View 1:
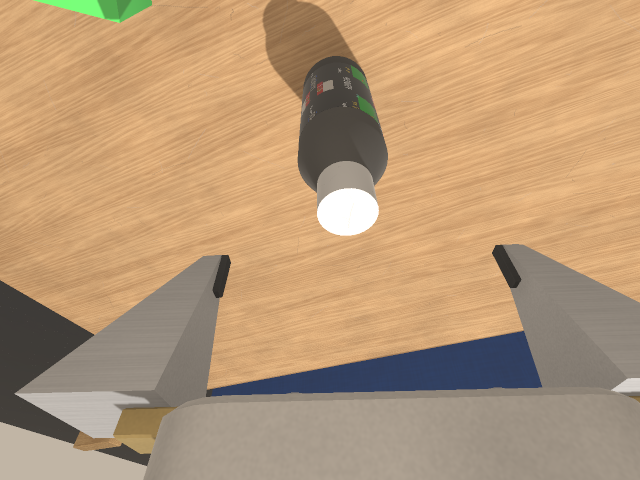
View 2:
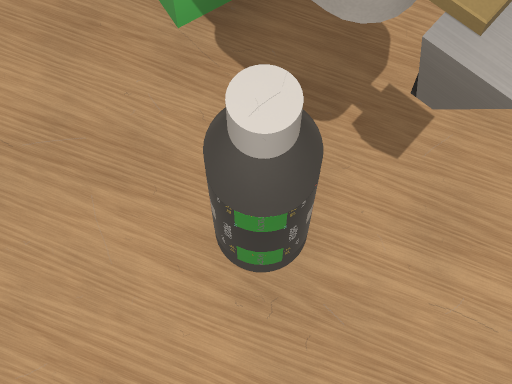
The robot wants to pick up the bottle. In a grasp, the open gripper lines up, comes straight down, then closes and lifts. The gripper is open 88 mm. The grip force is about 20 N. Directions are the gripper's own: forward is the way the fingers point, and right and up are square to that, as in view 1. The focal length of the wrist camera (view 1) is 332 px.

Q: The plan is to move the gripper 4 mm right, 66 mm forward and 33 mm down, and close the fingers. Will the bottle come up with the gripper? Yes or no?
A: No
